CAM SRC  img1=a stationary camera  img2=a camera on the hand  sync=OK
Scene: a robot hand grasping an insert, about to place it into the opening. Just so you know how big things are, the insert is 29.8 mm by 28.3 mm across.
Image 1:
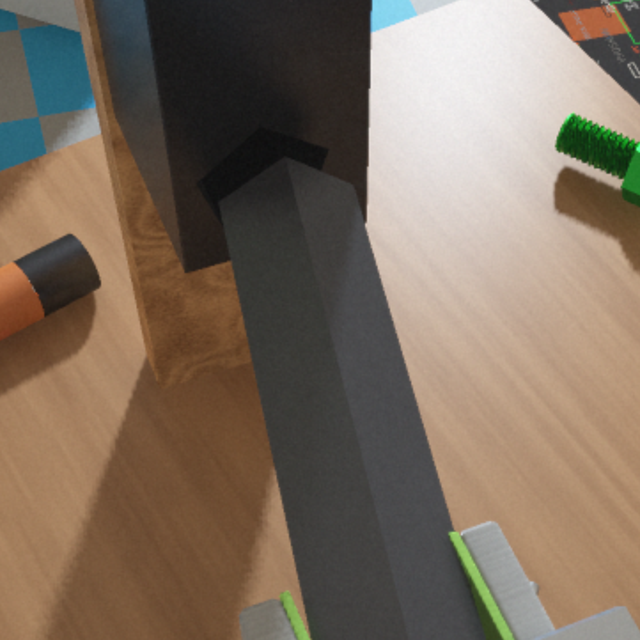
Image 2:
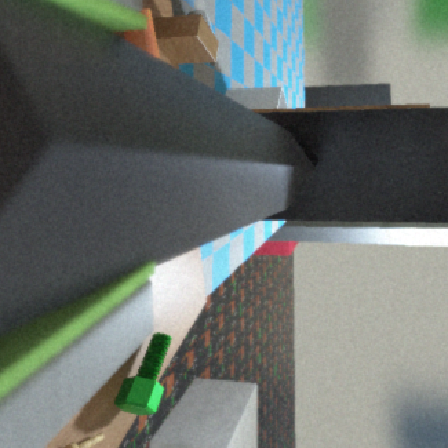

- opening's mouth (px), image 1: [264, 182]
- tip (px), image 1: [287, 209]
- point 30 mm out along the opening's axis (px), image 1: [312, 276]
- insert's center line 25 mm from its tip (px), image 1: [308, 294]
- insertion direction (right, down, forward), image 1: [-0.40, -0.77, 0.49]
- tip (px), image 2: [276, 168]
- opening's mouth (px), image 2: [280, 160]
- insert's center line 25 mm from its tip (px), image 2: [257, 167]
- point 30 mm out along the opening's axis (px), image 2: [261, 173]
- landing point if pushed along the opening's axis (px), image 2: [282, 164]
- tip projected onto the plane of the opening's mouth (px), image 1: [271, 179]
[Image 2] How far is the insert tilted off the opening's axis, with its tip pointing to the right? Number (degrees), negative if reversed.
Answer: 1
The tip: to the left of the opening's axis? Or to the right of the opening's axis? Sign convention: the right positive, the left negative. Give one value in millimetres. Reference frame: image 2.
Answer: 0.6
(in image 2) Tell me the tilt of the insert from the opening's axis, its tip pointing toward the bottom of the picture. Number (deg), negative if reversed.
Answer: 10
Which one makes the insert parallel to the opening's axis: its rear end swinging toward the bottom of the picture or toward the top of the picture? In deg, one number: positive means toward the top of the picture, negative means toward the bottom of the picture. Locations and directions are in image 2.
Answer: -10
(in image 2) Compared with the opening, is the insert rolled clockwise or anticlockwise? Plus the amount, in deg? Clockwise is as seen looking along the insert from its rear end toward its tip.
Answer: 0°
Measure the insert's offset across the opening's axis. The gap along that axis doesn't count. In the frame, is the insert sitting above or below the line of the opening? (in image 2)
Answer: Below
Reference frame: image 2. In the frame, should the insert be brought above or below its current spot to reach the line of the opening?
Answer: Above
